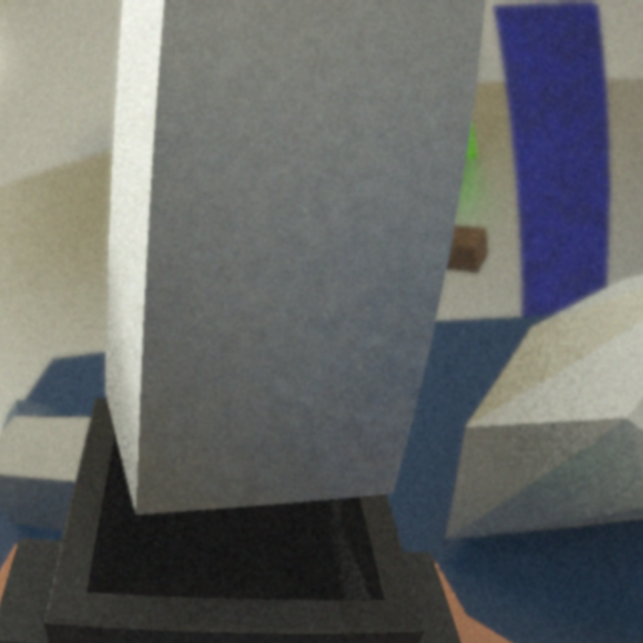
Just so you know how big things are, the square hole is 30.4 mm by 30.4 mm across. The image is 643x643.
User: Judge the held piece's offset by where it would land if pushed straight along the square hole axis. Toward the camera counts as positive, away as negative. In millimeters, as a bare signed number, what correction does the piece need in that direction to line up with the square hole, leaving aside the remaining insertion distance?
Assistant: 2.7
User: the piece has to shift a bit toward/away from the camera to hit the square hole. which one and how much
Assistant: toward, 2.7 mm
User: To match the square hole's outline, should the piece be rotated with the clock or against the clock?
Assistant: with
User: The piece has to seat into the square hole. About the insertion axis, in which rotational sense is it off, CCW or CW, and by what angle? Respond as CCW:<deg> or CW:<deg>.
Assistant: CCW:13
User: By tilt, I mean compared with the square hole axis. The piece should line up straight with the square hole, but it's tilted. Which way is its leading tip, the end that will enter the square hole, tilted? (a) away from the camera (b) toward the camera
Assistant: b
